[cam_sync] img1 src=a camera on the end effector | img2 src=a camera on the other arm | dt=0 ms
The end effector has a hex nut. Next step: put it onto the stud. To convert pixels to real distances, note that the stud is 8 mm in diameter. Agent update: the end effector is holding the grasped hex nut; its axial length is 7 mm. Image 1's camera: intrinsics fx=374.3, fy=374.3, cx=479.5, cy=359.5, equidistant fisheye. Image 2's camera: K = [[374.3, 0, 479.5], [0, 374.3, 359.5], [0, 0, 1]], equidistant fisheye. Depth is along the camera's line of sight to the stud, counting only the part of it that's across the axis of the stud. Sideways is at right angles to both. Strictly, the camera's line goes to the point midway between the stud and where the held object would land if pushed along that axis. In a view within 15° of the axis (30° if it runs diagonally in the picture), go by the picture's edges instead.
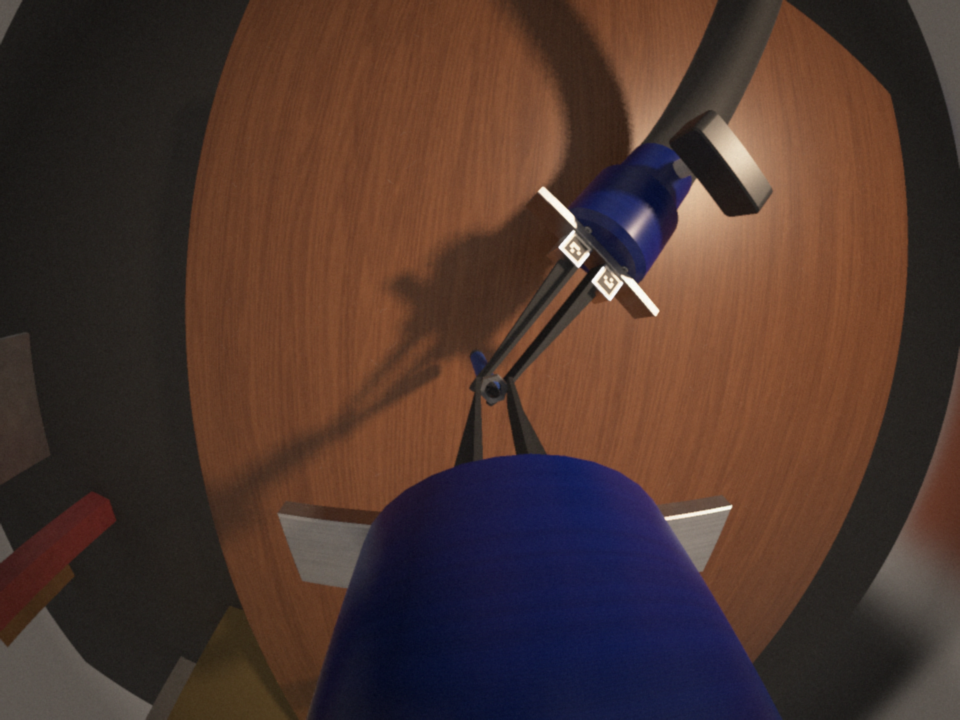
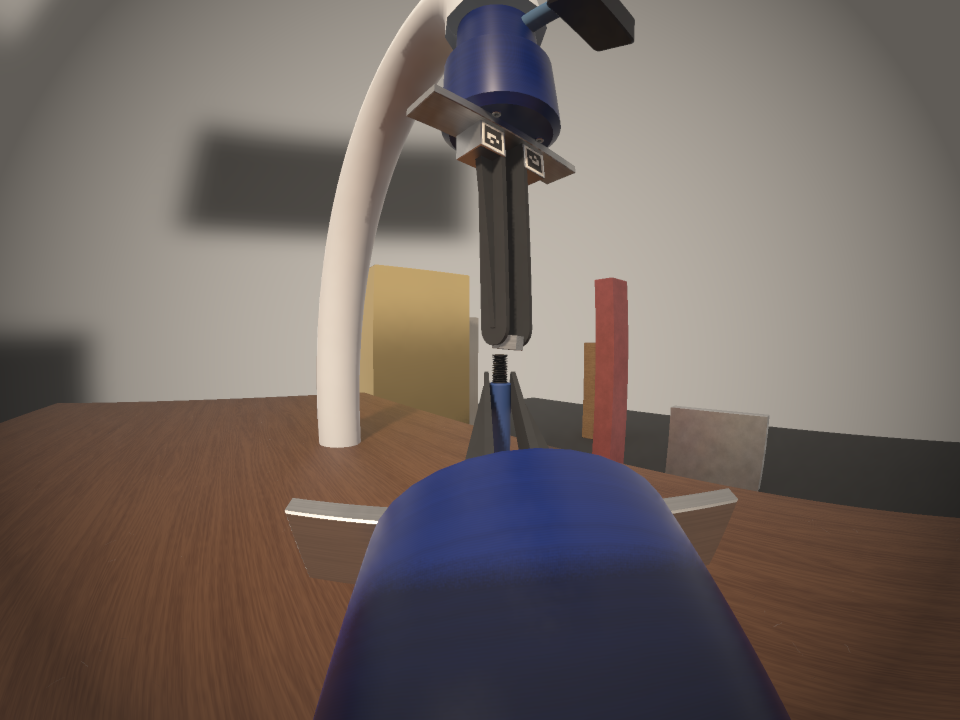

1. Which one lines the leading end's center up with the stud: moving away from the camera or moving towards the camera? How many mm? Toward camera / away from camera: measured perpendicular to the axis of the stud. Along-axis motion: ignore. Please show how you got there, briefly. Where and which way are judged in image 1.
Image 1: leading end at (493, 386), stud at (492, 394)
Image 2: leading end at (507, 349), stud at (499, 354)
Let g be the gap along the axis, d the offset away from image 1's camera, and s the offset to the right in image 1
s ≈ 1.7 mm
In image 1 it looks -3.5 mm out along the axis: 0.3 g + 0.95 d - 0.01 s = -3.5
In image 2 it looks 2.4 mm out along the axis: 1.0 g + 0.02 d - 0.04 s = 2.4
Solving: g = 2.6 mm, d = -4.5 mm
Final answer: 4.5 mm away
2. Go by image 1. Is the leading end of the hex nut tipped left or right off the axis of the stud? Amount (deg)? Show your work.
Leading end at (493, 386)
10 mm back along its center line: (494, 391)
If it were straight, that would be at (495, 392)
The difference has a component of 1.0 px left
At about 2.05 px/mm, that's 1.0 / 2.05 = 0.5 mm
Its back end leans asin(0.5 / 10) = 3° that way, so its leading end points right
Final answer: 3° right
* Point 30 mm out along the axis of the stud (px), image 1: (500, 412)
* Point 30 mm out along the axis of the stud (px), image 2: (499, 292)
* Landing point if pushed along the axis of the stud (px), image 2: (507, 354)
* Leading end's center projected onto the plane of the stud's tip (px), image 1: (492, 385)
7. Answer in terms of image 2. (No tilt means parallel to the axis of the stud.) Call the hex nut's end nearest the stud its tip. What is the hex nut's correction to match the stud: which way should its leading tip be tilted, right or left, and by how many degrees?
Right, 5 degrees
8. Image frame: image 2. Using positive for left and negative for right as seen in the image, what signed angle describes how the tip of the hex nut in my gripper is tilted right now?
5°
